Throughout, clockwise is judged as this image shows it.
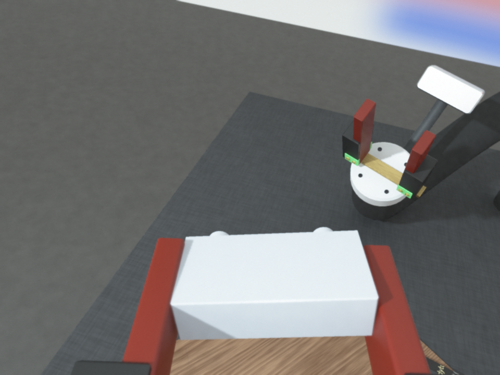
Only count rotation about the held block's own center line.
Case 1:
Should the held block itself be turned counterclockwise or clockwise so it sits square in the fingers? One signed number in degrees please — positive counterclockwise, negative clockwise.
-5
